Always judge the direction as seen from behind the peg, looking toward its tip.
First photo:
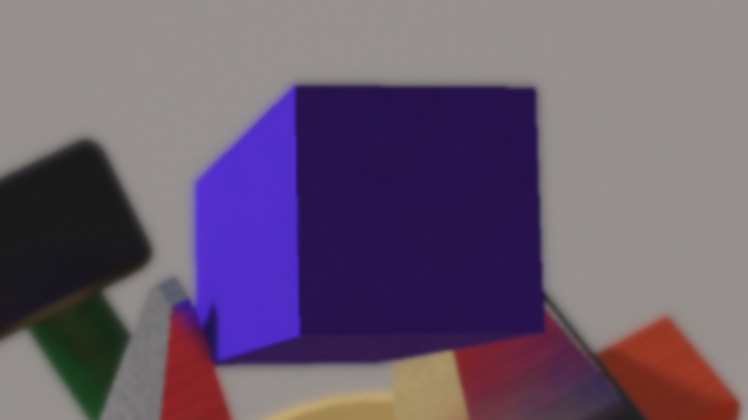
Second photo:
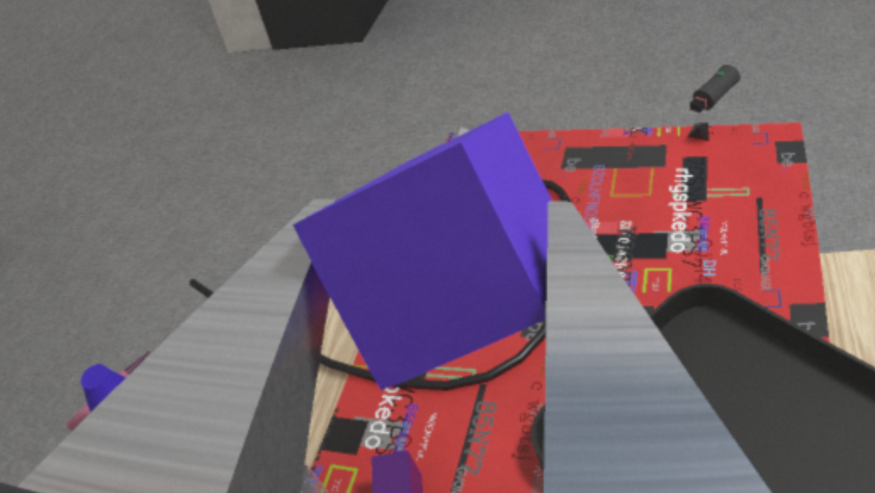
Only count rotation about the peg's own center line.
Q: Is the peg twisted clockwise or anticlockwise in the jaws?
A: anticlockwise
